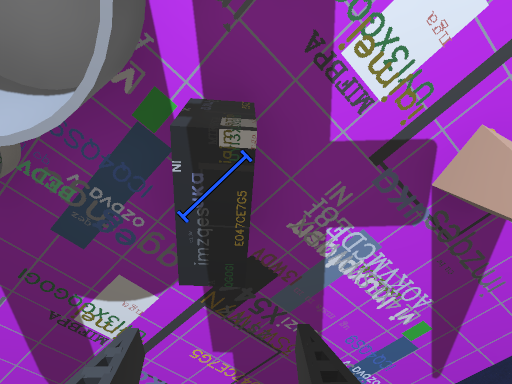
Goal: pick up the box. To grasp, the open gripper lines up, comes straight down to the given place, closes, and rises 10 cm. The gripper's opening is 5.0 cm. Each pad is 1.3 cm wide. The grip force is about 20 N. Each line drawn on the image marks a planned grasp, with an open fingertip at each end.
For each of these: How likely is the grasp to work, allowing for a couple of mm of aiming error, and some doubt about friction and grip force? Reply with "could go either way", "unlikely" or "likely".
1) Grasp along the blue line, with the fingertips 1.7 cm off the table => unlikely
